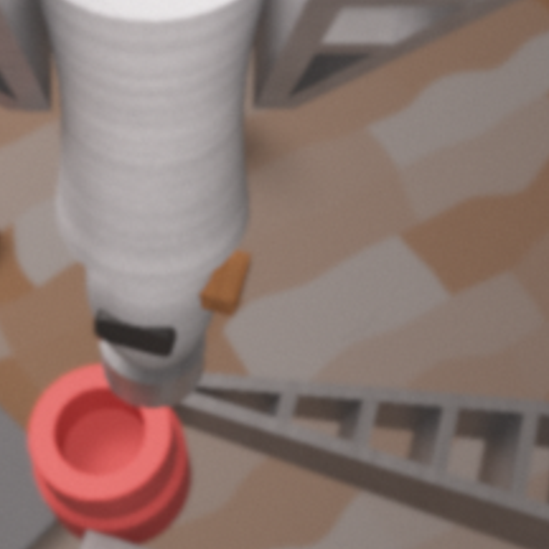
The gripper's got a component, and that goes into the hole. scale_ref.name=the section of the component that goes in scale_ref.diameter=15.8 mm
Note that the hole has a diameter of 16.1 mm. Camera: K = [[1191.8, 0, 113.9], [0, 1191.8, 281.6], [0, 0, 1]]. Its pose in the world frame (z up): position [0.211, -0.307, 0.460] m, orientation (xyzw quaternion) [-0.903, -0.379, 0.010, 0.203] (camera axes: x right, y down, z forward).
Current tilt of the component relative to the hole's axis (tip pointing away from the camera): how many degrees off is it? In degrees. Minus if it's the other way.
-1
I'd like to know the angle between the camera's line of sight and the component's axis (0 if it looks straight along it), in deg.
27°
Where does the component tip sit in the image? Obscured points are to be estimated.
(152, 374)
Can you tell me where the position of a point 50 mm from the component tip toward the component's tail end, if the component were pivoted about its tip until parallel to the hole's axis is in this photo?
(107, 208)
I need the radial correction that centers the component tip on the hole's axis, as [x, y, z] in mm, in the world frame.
[-7.6, -8.4, -3.1]
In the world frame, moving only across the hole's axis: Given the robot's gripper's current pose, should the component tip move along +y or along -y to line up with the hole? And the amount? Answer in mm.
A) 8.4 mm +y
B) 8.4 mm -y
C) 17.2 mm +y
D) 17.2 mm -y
B
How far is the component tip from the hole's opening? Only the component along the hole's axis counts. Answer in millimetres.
21.2 mm
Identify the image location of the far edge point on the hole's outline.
(86, 390)
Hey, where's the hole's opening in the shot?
(99, 430)
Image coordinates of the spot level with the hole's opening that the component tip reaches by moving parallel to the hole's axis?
(166, 424)
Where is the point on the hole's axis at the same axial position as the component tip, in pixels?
(79, 381)
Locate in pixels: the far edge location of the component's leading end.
(141, 343)
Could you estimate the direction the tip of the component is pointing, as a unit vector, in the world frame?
[0.22, 0.00, -0.97]
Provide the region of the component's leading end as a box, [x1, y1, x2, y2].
[116, 342, 189, 408]
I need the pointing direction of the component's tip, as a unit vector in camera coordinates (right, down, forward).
[0.03, 0.52, 0.86]
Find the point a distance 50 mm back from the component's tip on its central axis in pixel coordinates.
(152, 189)
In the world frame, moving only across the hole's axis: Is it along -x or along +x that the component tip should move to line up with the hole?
-x
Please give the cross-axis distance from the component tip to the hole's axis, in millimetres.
11.7 mm
